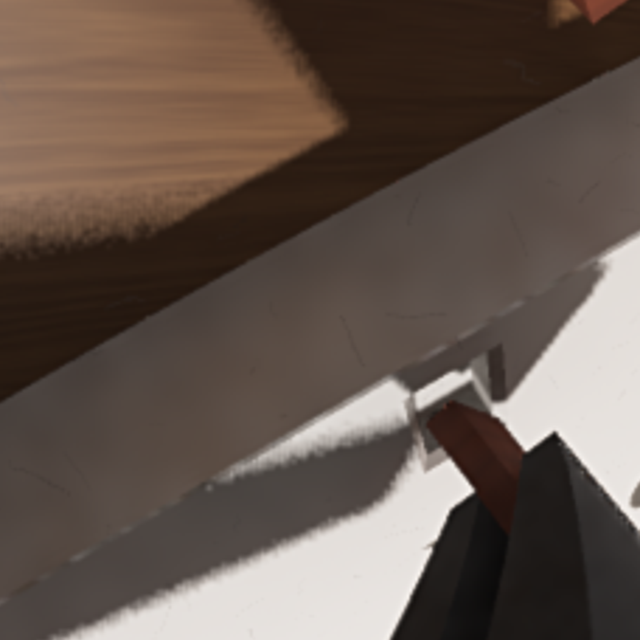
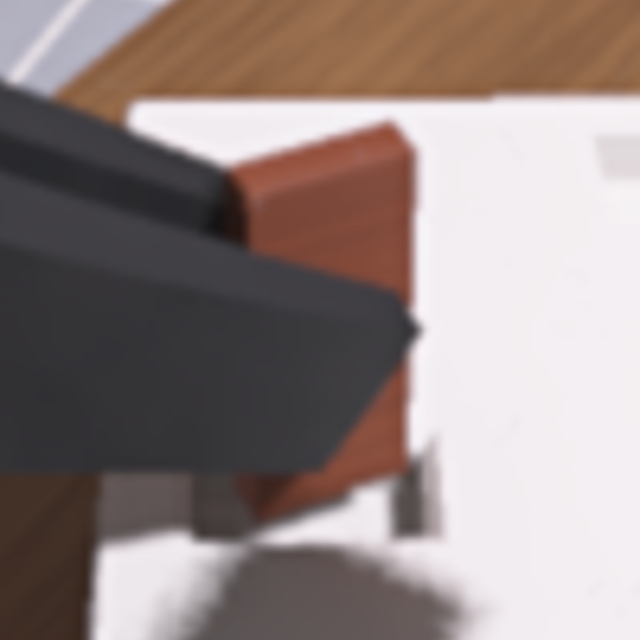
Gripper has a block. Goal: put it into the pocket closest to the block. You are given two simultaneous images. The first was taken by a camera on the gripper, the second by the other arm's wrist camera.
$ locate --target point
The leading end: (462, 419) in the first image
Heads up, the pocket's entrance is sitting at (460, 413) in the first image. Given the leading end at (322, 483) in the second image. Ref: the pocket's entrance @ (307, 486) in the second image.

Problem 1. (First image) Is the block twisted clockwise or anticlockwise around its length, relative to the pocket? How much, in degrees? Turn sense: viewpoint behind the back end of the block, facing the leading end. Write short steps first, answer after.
Across its leading end, its midline runs from (449, 431) to (475, 407)
Matched to the pocket, that would run from (447, 429) to (477, 409)
So it's rolled about 25° anticlockwise
Final answer: Anticlockwise, 25°

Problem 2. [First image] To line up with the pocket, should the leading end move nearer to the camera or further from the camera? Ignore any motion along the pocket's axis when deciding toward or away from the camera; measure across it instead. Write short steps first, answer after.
The first image: leading end at (462, 419), pocket at (460, 413)
The second image: leading end at (322, 483), pocket at (307, 486)
Let g be the gap along the axis, d the offset away from the first image's camera, and s the offset to the right in the first image
s ≈ -0.3 mm
In the first image it looks 0.9 mm out along the axis: 0.92 g + 0.38 d = 0.9
In the second image it looks 1.3 mm across the axis (right is positive): 0.98 d - 0.19 s = 1.3
Solving: g = 0.5 mm, d = 1.3 mm
Final answer: Nearer

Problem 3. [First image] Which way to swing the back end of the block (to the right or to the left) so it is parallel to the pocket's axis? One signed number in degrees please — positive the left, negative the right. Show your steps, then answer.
Leading end at (462, 419)
10 mm back along its center line: (506, 476)
If it were straight, that would be at (503, 478)
The difference has a component of 4.2 px to the right
At about 7.76 px/mm, that's 4.2 / 7.76 = 0.5 mm
Its back end leans asin(0.5 / 10) = 3° that way, so its leading end points to the left
Final answer: 3
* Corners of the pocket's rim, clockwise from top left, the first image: (415, 399), (492, 354), (499, 424), (432, 464)
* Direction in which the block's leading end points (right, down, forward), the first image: [-0.58, -0.69, 0.43]
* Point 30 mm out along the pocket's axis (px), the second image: (307, 241)
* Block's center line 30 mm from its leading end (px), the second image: (321, 225)
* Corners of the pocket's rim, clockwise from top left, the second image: (191, 444), (421, 441), (428, 528), (189, 532)
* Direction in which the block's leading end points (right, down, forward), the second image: [-0.02, 0.82, 0.57]
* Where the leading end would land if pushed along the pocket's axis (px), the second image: (322, 486)
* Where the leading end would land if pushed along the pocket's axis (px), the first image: (460, 417)
